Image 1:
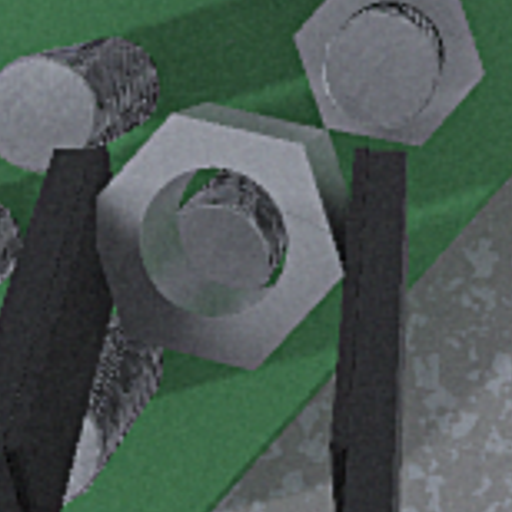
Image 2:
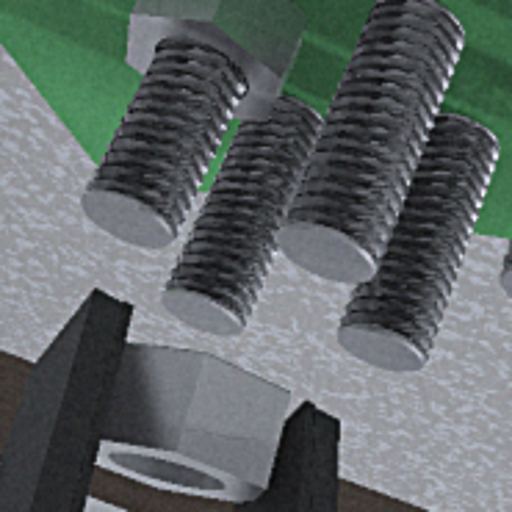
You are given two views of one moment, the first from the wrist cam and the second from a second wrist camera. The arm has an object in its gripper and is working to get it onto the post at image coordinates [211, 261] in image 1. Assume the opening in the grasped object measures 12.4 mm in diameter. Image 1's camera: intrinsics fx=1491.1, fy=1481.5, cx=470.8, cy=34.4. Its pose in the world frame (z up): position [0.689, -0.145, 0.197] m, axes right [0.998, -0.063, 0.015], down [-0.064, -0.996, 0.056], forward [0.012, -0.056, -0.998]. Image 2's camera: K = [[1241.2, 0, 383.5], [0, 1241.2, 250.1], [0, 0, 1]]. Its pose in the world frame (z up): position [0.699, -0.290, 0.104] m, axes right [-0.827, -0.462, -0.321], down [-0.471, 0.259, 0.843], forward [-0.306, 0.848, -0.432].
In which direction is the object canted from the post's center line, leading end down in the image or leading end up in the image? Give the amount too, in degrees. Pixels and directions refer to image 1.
down, 0.5°
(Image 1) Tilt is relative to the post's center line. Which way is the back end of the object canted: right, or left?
It's canted left.
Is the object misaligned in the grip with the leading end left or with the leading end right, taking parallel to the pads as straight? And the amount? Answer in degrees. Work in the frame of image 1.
right, 7.2°
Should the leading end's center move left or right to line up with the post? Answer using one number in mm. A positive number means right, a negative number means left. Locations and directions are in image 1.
-5.7
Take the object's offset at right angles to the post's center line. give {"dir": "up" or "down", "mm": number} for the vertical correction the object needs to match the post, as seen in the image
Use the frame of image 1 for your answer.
{"dir": "down", "mm": 7.1}
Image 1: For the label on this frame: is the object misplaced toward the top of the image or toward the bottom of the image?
Top
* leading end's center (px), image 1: x=245, y=221
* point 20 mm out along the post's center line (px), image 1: x=174, y=309
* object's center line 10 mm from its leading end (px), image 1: x=214, y=241
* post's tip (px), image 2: x=324, y=256
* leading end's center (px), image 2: x=195, y=377
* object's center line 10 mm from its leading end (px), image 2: x=167, y=469
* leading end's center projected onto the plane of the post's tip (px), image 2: x=252, y=246
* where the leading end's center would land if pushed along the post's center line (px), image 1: x=268, y=191
